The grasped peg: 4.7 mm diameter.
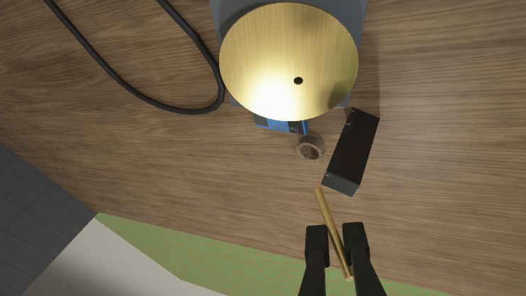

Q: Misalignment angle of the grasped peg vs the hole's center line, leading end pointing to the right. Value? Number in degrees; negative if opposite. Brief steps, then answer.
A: Leading end at (317, 188)
30 mm back along its center line: (335, 239)
If it were straight, that would be at (321, 241)
The difference has a component of 14.4 px to the right
At about 2.05 px/mm, that's 14.4 / 2.05 = 7.0 mm
Its back end leans asin(7.0 / 30) = 13° that way, so its leading end points to the left
=> -13
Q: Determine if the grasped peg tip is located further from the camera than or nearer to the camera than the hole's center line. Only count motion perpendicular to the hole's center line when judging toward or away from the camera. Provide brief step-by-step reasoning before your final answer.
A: Leading end at (317, 188), hole at (298, 80)
Gap along the axis ≈ 79.4 mm
Pushed straight in, it lands at (309, 95)
Its miss has a component of 15.2 px further from the camera
Scale that way ≈ 1.12 px/mm
Offset = 15.2 / 1.12 = 13.6 mm
=> further
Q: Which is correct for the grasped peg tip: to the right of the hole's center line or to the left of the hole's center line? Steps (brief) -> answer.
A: Leading end at (317, 188), hole at (298, 80)
Gap along the axis ≈ 79.4 mm
Pushed straight in, it lands at (309, 95)
Its miss has a component of 9.7 px to the right
Scale that way ≈ 1.41 px/mm
Offset = 9.7 / 1.41 = 6.9 mm
=> right
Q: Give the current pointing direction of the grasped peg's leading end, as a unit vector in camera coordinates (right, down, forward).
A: [-0.29, -0.72, 0.63]
